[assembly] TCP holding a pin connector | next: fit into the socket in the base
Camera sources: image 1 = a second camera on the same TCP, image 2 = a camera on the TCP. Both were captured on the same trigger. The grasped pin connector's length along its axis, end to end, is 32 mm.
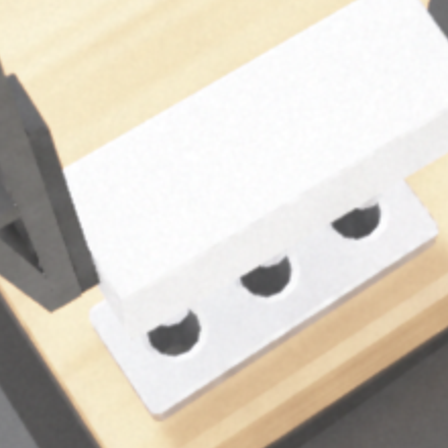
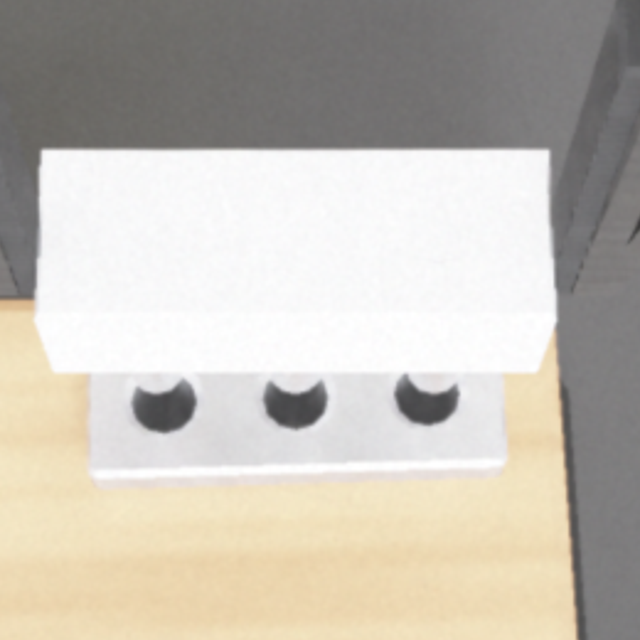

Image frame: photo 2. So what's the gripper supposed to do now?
It's lined up and straight, so guide it straight in.
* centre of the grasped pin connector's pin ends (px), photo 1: [265, 244]
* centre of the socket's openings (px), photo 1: [265, 269]
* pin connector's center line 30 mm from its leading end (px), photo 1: [265, 142]
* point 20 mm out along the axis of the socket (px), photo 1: [265, 212]
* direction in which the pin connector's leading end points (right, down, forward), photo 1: [0.00, 0.30, 0.95]
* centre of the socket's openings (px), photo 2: [295, 396]
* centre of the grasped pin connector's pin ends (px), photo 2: [295, 366]
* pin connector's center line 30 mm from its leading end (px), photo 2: [295, 242]
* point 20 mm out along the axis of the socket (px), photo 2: [295, 325]
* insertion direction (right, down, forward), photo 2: [0.00, 0.30, 0.95]
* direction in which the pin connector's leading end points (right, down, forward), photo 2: [0.00, 0.30, 0.95]
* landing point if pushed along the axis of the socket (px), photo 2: [295, 396]
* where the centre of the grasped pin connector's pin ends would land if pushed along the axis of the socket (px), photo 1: [265, 269]
